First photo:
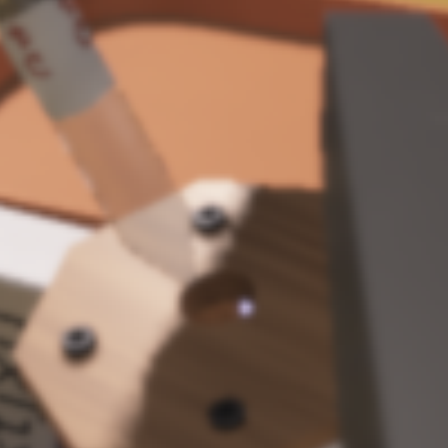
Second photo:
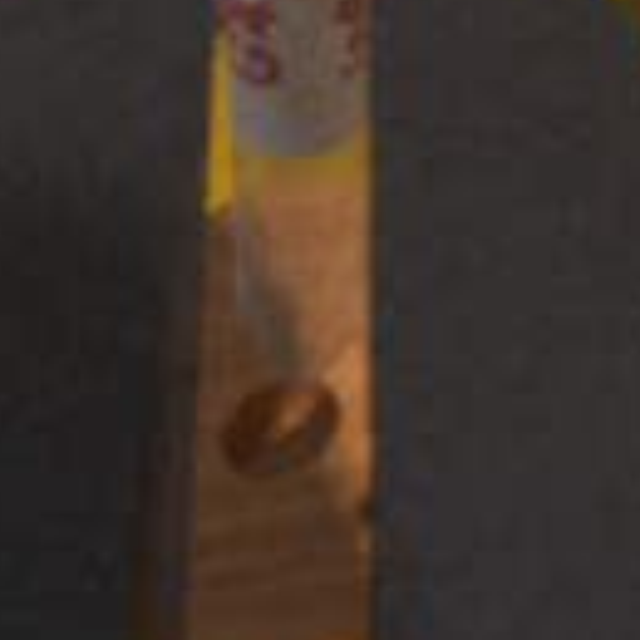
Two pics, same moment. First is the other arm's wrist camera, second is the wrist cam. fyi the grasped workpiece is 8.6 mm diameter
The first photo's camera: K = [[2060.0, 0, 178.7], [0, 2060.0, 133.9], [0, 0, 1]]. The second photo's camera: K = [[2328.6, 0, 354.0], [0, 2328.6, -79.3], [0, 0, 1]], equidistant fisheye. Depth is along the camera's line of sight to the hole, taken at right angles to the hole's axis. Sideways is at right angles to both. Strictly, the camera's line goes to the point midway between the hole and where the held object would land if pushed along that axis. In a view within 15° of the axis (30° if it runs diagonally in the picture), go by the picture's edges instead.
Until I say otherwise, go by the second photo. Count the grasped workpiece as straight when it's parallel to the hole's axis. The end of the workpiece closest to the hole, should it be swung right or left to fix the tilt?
It should be swung right.
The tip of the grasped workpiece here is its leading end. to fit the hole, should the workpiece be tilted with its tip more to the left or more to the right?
right
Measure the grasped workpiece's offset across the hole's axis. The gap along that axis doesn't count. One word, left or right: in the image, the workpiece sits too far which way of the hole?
right
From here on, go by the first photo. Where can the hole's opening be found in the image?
[216, 297]
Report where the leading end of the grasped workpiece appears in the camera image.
[187, 279]
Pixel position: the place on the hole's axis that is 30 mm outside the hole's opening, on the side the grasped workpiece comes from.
[163, 94]
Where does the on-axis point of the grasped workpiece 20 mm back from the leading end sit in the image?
[106, 140]
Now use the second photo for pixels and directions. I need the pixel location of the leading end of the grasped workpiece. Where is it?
[303, 385]
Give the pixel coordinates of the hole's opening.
[280, 427]
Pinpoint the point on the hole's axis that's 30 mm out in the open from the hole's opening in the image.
[110, 139]
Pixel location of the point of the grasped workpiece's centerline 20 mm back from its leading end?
[298, 180]
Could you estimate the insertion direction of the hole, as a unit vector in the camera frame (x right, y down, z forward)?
[0.34, 0.74, 0.58]
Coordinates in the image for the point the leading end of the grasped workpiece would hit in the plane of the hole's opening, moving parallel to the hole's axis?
[315, 407]
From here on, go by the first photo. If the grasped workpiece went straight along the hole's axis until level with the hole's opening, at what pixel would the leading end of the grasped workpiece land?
[192, 296]
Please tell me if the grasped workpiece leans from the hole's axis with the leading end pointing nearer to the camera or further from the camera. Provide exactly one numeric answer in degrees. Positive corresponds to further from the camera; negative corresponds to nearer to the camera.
-14
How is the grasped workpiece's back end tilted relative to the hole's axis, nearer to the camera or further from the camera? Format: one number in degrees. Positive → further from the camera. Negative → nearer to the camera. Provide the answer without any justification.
14
